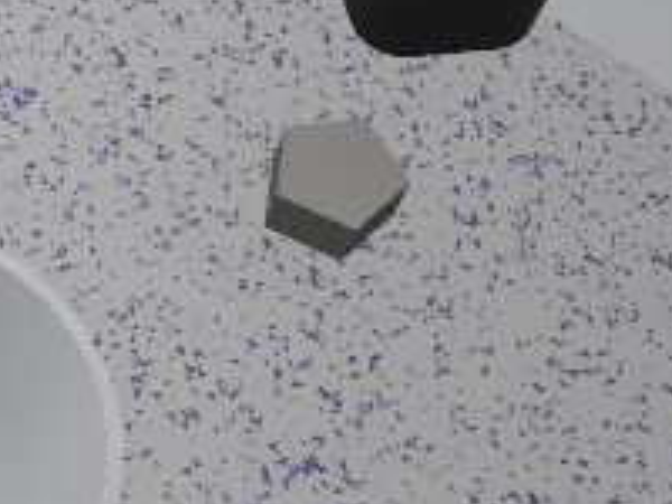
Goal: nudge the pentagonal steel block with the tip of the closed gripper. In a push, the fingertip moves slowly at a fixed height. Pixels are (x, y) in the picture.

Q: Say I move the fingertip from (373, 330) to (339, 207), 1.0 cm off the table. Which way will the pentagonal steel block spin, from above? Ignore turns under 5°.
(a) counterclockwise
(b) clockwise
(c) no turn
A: c
